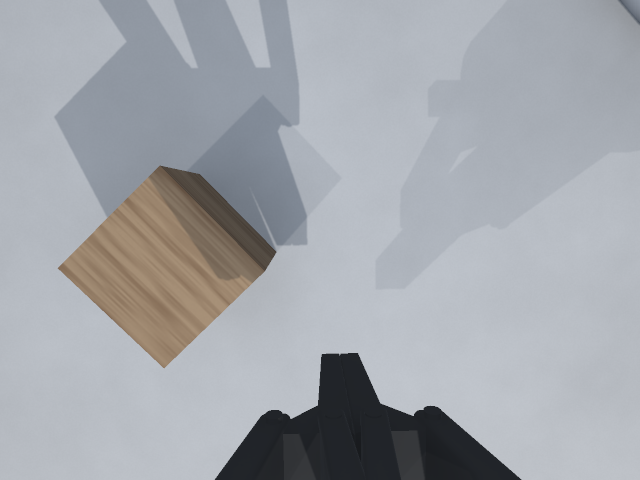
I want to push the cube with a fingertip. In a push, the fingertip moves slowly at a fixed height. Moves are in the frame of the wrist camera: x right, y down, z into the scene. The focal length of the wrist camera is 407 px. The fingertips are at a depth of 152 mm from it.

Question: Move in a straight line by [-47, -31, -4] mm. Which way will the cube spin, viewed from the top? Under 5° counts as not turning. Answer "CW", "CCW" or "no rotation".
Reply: no rotation

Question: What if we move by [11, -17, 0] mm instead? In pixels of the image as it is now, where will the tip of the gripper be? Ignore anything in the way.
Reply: [369, 324]

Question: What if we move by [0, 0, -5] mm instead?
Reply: [340, 375]
